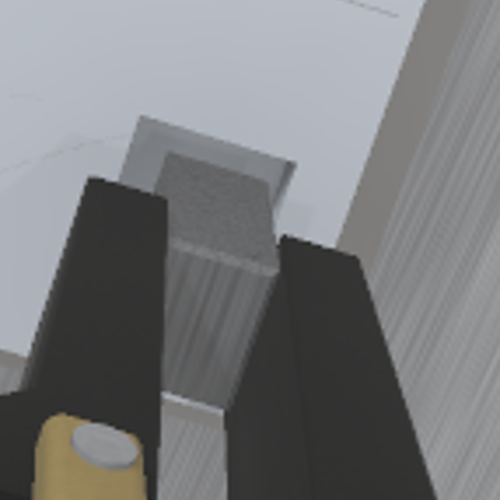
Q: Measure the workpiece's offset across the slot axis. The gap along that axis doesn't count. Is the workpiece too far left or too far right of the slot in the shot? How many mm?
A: Right, 0.9 mm
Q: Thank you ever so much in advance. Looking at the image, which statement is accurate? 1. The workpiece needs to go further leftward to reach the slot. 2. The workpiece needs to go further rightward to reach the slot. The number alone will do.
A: 1
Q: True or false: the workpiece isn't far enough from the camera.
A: True
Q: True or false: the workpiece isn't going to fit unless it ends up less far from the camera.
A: False
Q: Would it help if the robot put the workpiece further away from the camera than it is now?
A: Yes
